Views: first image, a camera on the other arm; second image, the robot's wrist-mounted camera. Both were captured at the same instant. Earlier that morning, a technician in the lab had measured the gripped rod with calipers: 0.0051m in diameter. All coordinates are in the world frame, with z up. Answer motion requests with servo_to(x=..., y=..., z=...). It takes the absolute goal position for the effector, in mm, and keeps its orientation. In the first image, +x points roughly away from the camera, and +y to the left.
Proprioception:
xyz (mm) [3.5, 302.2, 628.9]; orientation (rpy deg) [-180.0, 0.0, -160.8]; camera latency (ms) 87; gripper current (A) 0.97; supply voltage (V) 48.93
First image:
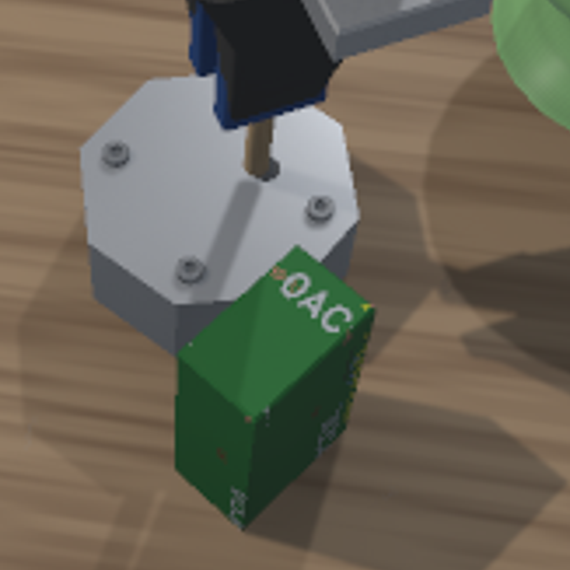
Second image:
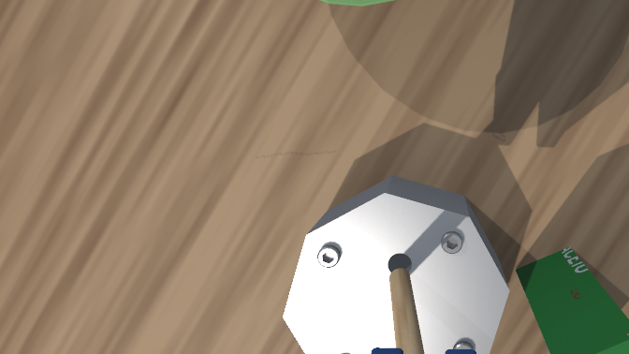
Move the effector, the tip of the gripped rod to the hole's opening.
servo_to(x=4.5, y=300.2, z=626.1)

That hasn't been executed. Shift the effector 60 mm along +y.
servo_to(x=3.5, y=362.2, z=628.9)
